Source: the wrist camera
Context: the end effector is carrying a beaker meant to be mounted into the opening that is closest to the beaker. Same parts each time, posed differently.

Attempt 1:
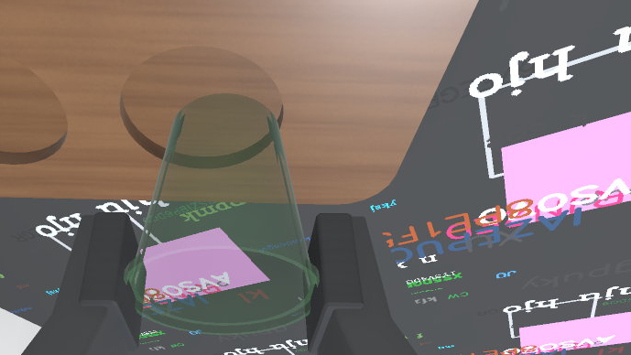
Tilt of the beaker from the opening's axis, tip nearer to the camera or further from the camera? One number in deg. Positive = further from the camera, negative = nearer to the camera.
0
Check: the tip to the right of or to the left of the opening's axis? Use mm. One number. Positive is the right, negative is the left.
6.1
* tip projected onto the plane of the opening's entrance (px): [225, 130]

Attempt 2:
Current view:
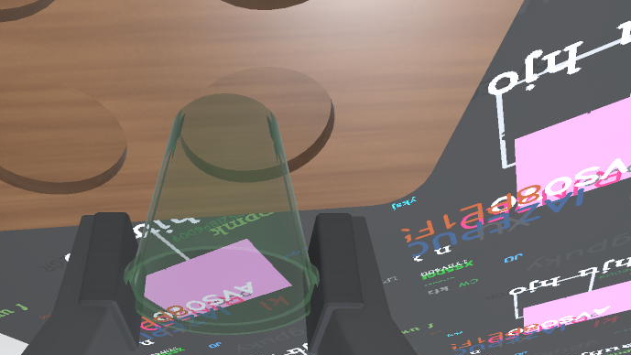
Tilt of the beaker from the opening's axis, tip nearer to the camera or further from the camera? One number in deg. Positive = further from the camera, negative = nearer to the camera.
-1
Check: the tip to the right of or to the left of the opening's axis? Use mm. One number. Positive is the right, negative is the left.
-8.1
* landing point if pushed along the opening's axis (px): [224, 129]

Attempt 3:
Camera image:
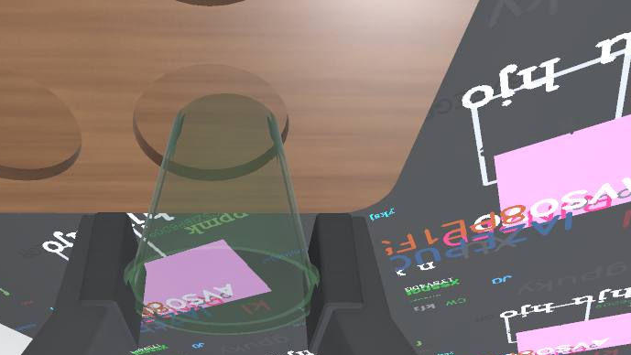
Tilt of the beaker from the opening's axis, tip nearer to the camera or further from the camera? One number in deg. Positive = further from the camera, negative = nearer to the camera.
-2
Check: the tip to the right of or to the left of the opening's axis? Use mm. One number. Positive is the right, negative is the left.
3.7
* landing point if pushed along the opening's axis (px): [225, 126]

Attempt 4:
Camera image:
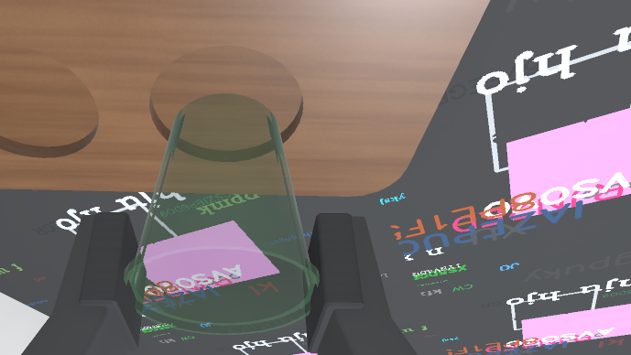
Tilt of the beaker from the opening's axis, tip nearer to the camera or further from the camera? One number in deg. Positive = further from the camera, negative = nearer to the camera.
0
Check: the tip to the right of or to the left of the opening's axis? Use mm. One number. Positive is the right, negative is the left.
0.0
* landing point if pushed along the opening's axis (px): [226, 111]

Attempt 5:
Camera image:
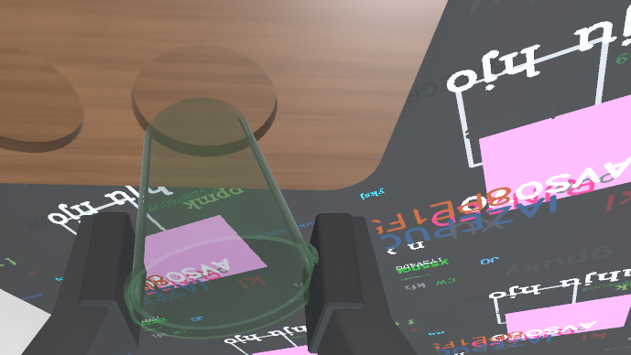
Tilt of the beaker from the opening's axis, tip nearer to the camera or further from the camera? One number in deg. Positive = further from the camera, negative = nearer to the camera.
4
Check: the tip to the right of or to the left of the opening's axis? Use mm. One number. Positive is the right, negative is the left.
-1.3
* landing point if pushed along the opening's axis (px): [199, 100]

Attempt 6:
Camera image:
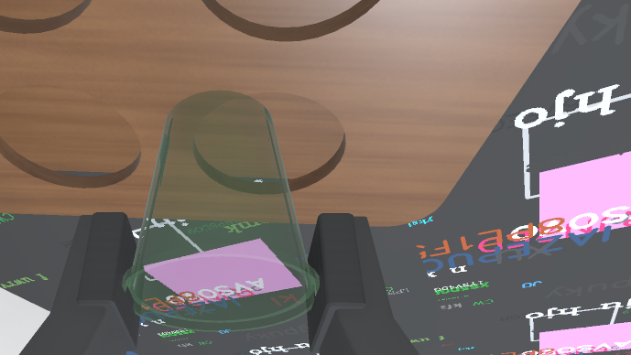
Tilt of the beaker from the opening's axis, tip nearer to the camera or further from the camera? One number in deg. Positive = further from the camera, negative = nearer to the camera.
-1
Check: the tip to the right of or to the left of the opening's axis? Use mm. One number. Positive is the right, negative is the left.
-12.6
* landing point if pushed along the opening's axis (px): [219, 128]
